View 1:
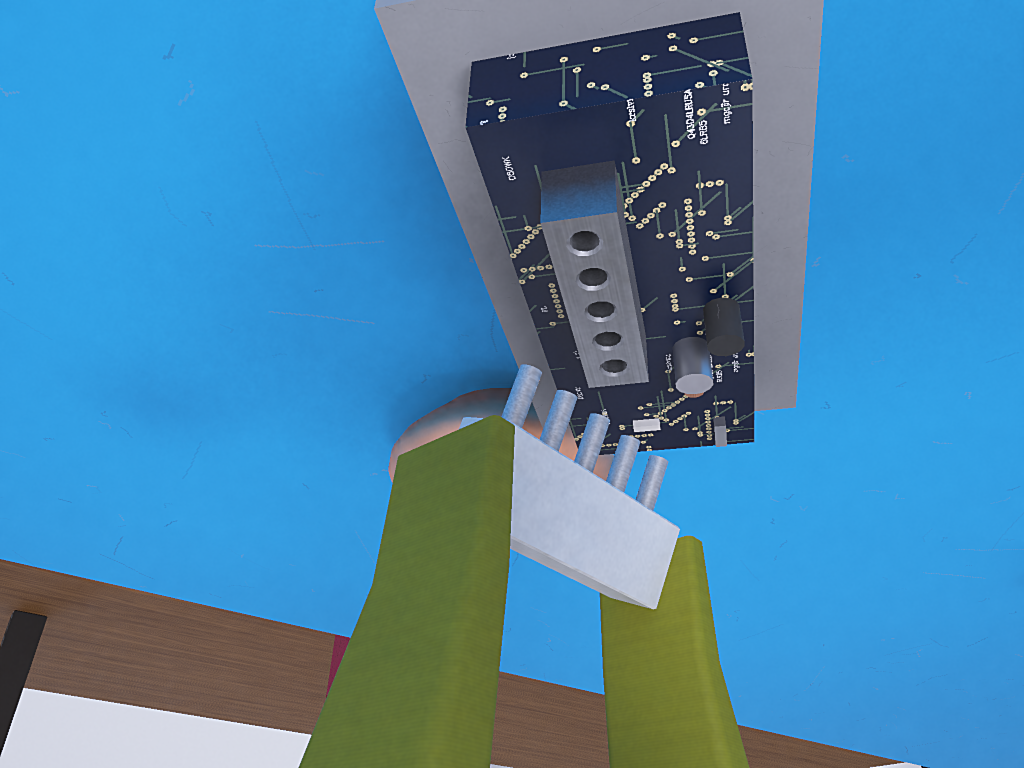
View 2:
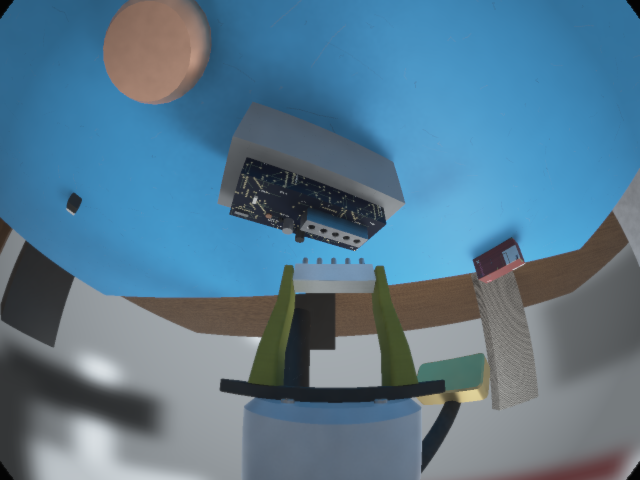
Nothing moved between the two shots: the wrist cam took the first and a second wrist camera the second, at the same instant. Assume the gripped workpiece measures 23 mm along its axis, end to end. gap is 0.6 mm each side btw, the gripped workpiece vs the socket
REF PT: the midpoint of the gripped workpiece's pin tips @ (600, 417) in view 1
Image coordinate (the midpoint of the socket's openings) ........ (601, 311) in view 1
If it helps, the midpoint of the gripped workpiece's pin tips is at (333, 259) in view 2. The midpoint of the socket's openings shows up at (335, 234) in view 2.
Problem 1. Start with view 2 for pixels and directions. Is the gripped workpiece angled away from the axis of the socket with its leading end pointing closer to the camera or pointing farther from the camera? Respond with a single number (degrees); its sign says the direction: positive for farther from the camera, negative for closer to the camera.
+24

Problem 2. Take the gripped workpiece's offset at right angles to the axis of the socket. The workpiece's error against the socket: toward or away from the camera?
Toward

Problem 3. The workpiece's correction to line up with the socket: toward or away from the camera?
Away

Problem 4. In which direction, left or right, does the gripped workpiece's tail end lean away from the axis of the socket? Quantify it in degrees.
Right, 1 degree

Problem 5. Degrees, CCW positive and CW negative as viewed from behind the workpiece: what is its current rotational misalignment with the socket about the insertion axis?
27°
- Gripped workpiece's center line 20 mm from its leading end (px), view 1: (556, 545)
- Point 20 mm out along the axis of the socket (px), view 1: (604, 419)
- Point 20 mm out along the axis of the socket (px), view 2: (335, 263)
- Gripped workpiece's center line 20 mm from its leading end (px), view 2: (334, 283)
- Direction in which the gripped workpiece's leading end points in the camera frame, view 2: [0.03, -0.53, 0.85]
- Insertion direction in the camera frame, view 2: [0.02, -0.83, 0.56]
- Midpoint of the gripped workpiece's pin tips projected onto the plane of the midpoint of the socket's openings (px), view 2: (333, 233)
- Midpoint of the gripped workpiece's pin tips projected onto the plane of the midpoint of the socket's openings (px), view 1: (597, 319)
